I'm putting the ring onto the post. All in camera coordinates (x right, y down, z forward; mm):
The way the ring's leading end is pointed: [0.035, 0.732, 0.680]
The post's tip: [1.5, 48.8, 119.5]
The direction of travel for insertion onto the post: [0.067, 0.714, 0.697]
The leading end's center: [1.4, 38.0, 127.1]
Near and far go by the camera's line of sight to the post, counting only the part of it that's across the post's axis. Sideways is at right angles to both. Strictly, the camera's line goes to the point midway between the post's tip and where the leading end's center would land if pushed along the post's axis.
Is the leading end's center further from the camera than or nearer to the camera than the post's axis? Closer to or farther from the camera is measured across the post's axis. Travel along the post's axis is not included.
further
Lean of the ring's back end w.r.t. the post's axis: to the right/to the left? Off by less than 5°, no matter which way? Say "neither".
neither
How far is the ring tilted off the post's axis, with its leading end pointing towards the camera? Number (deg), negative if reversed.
1.2
